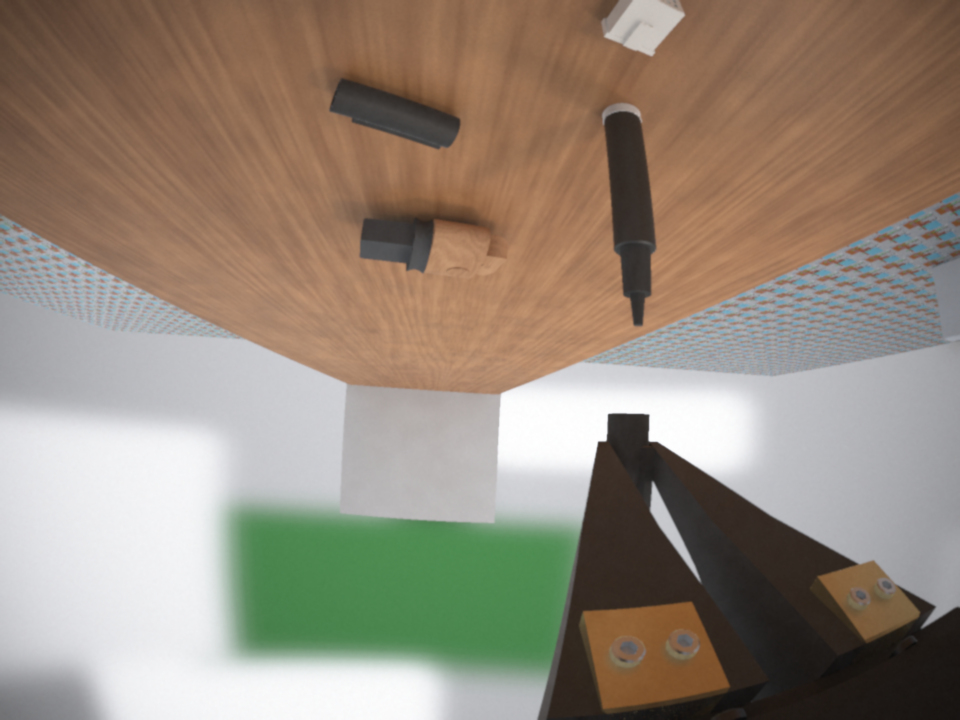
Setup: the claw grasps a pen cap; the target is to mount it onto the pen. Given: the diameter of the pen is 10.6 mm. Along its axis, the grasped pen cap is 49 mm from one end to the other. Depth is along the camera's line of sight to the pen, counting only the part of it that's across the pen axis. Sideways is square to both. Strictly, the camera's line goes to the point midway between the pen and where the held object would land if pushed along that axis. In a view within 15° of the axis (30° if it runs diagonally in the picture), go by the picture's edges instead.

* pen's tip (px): [638, 325]
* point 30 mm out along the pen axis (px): [637, 420]
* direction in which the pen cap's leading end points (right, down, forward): [0.05, -0.99, 0.14]
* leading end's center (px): [628, 413]
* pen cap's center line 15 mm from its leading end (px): [626, 461]
